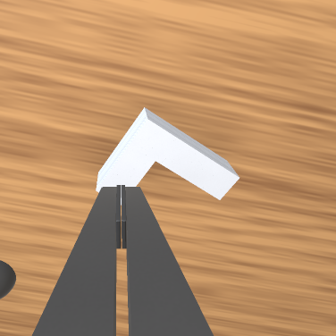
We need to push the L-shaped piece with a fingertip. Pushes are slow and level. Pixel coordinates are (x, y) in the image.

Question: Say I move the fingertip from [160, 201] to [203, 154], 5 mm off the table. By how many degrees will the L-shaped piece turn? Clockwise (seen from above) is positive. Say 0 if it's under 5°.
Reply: -29
